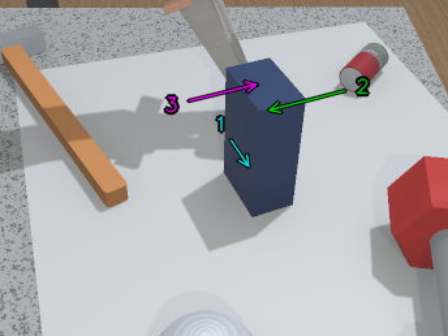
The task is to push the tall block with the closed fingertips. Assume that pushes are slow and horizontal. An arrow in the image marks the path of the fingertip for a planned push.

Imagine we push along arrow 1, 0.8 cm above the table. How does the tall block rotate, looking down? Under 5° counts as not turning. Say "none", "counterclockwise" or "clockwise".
none
